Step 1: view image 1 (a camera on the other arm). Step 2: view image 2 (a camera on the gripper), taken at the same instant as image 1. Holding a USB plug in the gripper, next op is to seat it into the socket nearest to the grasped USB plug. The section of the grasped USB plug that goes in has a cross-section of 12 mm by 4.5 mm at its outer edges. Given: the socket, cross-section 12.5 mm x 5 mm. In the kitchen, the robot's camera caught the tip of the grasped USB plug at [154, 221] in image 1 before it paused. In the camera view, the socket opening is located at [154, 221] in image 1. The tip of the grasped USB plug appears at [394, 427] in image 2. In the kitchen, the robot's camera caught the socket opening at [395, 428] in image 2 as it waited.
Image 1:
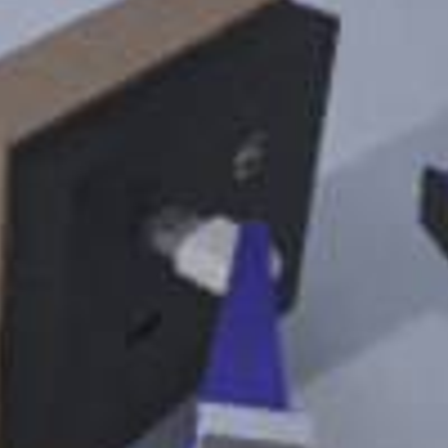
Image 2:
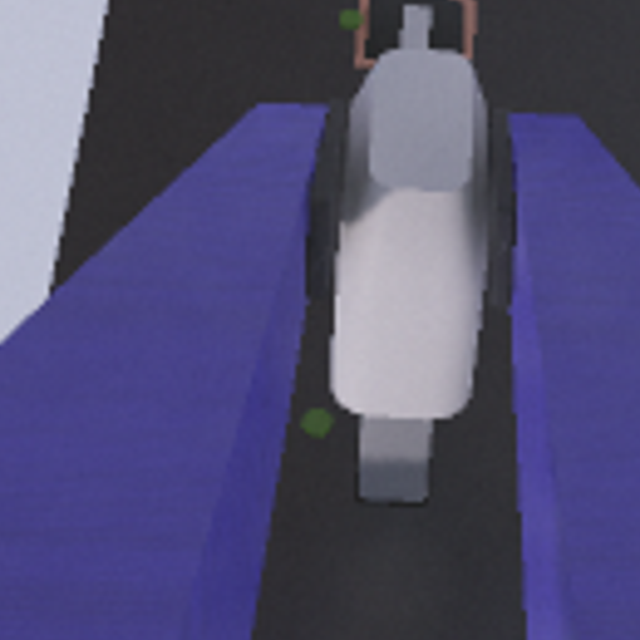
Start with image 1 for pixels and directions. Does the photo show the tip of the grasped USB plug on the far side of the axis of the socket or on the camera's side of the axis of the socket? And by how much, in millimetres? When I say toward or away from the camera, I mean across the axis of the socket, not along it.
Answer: camera's side, 0.1 mm

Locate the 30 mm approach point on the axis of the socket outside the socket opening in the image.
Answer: [266, 274]

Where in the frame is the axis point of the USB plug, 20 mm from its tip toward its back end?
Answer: [227, 258]

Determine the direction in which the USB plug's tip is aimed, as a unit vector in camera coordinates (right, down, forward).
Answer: [-0.77, -0.35, 0.54]

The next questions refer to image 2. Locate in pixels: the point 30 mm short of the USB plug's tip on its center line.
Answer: [422, 119]

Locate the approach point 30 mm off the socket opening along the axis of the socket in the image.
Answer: [414, 118]

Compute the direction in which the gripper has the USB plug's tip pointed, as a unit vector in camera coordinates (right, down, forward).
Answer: [-0.07, 0.73, 0.68]

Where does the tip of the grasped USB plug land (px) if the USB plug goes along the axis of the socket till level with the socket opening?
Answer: [393, 429]

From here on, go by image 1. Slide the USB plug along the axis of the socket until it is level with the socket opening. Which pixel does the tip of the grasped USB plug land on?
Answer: [153, 221]
